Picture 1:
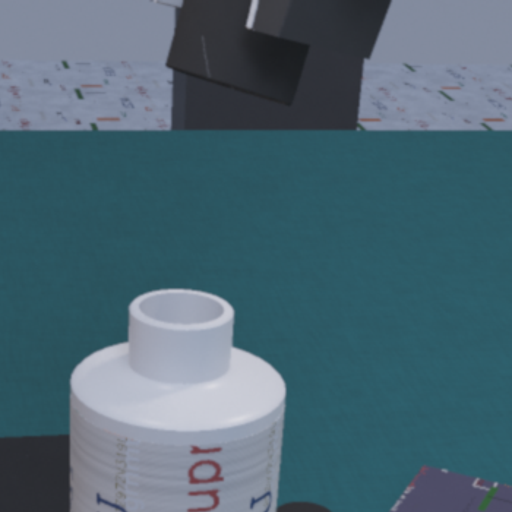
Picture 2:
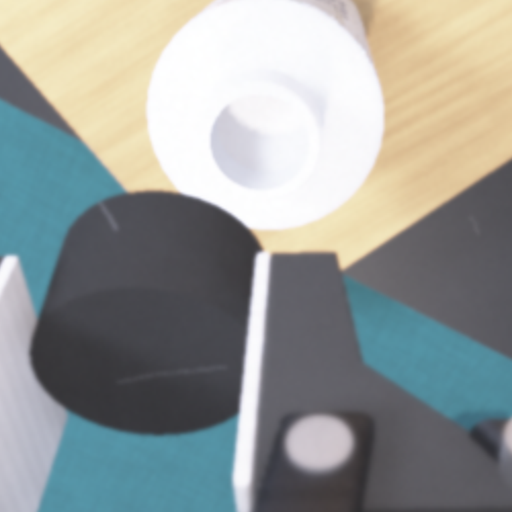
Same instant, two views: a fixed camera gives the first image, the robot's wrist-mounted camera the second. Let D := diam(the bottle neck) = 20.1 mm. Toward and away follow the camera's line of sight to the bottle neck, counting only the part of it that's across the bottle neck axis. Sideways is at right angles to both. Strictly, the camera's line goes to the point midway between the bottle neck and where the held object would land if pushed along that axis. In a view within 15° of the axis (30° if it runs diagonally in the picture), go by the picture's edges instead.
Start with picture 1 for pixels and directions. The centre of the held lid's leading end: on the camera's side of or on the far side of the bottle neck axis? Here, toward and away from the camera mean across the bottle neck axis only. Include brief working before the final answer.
Picture 1: leading end at (228, 86), bottle neck at (181, 308)
Picture 2: leading end at (166, 267), bottle neck at (259, 143)
Let g be the gap along the axis, d the offset away from picture 1's camera, and s the offset to the right in picture 1
s ≈ 6.5 mm
In picture 1 it looks 38.8 mm out along the axis: 0.93 g + 0.37 d = 38.8
In picture 2 it looks -6.2 mm across the axis (right is positive): 0.92 d - 0.4 s = -6.2
Solving: g = 43.3 mm, d = -3.9 mm
=> Camera's side
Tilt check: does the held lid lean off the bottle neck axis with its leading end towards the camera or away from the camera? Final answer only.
Towards
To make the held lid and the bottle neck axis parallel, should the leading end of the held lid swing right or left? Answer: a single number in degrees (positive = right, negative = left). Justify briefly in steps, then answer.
Leading end at (228, 86)
10 mm back along its center line: (245, 29)
If it were straight, that would be at (231, 27)
The difference has a component of 13.6 px right
At about 5.79 px/mm, that's 13.6 / 5.79 = 2.3 mm
Its tail end leans asin(2.3 / 10) = 13° that way, so its leading end points left
=> 13
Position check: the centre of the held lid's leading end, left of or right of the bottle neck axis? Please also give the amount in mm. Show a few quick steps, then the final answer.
Leading end at (228, 86), bottle neck at (181, 308)
Gap along the axis ≈ 43.3 mm
Pushed straight on, it lands at (215, 317)
Its miss has a component of 34.2 px right
Scale that way ≈ 5.22 px/mm
Offset = 34.2 / 5.22 = 6.6 mm
=> 6.6 mm right
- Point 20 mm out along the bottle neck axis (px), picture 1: (186, 206)
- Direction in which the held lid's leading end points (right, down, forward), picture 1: [-0.29, 0.92, 0.26]
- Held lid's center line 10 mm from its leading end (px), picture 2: (154, 333)
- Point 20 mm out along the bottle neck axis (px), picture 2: (248, 182)
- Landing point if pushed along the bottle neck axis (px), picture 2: (215, 157)
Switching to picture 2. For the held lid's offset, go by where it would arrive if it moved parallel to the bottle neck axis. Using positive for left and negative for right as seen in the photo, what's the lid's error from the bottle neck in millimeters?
+5.8 mm
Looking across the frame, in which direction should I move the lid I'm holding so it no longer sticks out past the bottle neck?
To the right.
